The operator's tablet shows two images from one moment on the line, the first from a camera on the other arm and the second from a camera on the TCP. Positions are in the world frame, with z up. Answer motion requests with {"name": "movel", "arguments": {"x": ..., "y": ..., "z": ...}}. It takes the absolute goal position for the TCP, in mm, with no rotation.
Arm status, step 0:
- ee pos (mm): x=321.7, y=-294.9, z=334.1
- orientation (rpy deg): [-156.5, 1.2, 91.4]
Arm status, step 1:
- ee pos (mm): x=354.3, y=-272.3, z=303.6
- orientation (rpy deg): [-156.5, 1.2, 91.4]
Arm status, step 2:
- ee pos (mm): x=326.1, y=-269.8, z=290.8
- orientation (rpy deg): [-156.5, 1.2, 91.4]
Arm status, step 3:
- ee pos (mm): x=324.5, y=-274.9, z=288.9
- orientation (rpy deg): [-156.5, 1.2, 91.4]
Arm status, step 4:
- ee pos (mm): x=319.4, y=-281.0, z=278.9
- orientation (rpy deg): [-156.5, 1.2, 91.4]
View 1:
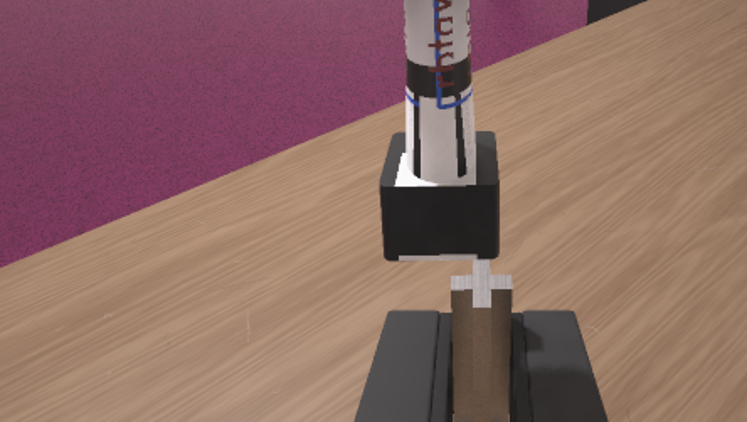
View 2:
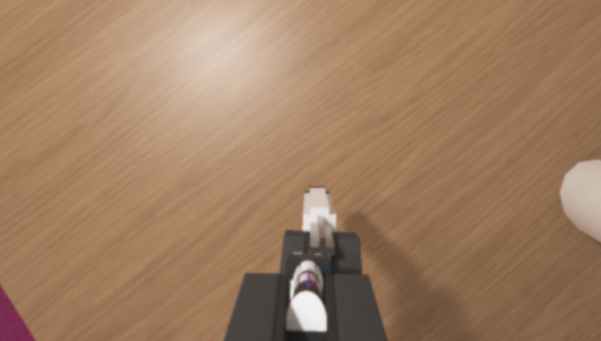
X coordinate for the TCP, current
319.4 mm
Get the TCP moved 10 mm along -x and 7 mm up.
{"name": "movel", "arguments": {"x": 309.4, "y": -281.0, "z": 285.9}}
